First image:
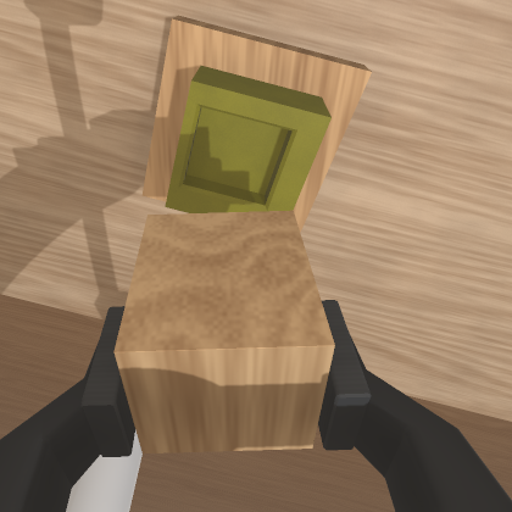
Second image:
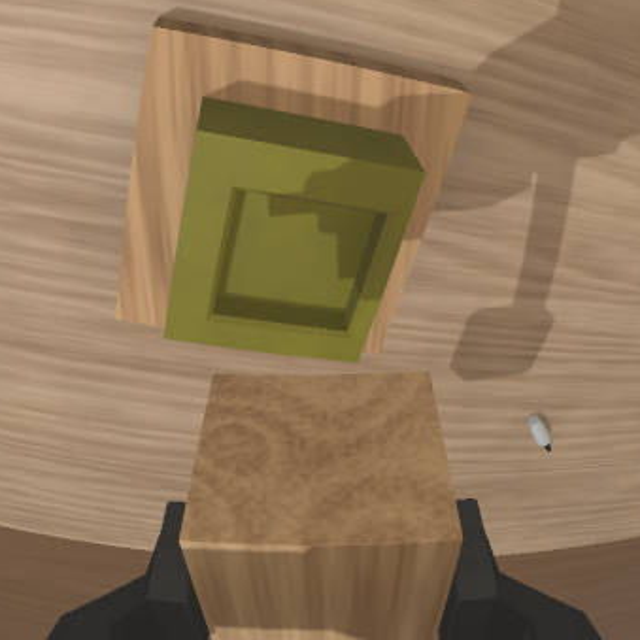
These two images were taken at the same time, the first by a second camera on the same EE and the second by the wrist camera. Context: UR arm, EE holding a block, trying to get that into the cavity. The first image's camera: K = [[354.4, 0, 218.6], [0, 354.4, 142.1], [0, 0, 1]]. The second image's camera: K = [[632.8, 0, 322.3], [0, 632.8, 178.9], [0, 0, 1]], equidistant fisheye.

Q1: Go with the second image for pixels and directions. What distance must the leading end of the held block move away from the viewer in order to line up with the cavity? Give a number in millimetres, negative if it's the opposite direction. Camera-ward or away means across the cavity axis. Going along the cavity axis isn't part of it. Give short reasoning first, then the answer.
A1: The second image: leading end at (322, 446), cavity at (297, 269)
The first image: leading end at (222, 264), cavity at (234, 160)
Let g be the gap along the axis, d the offset away from the second image's camera, and s the offset to the right in the second image
s ≈ -0.6 mm
In the second image it looks 45.1 mm out along the axis: 0.56 g + 0.83 d = 45.1
In the first image it looks 38.5 mm out along the axis: 0.49 g - 0.86 d + 0.18 s = 38.5
Solving: g = 79.7 mm, d = 0.5 mm
So: -0.5

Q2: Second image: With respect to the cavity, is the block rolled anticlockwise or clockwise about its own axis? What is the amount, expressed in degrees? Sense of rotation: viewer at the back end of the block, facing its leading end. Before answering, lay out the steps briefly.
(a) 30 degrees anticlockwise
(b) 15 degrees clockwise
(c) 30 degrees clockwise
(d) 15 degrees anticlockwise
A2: Across its leading end, its midline runs from (224, 445) to (420, 443)
Matched to the cavity, that would run from (225, 428) to (415, 460)
So it's rolled about 15° anticlockwise
So: d

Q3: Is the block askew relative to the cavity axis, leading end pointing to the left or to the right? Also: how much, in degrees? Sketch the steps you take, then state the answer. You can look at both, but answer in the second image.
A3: Leading end at (322, 446)
30 mm back along its center line: (322, 545)
If it were straight, that would be at (339, 547)
The difference has a component of 15.8 px to the left
At about 4.66 px/mm, that's 15.8 / 4.66 = 3.4 mm
Its back end leans asin(3.4 / 30) = 7° that way, so its leading end points to the right
So: Right, 7 degrees

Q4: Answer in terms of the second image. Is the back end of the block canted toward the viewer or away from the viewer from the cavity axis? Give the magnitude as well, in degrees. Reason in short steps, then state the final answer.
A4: If it were straight, the block would be seen about 50° from end-on
It's seen about 47° from end-on
Its back end leans 50 - 47 = 3° toward the viewer, so its leading end points away from the viewer
So: Toward, 3 degrees
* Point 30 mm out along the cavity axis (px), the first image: (230, 189)
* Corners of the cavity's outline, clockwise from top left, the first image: (200, 108), (292, 132), (265, 207), (182, 185)
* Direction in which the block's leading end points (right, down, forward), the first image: [-0.02, -0.48, 0.88]
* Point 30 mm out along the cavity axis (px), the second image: (305, 323)
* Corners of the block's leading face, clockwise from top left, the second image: (213, 373), (429, 371), (413, 502), (234, 503)
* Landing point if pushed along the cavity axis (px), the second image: (295, 270)
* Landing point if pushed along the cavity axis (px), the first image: (235, 160)
